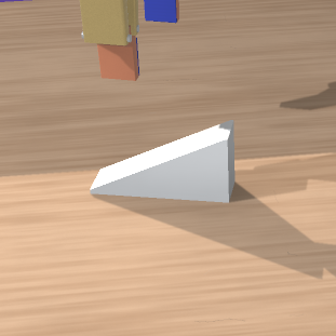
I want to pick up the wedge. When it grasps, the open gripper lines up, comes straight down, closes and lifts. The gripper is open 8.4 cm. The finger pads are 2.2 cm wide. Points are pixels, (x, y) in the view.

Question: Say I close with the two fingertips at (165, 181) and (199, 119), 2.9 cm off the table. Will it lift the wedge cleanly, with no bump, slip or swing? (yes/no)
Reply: yes
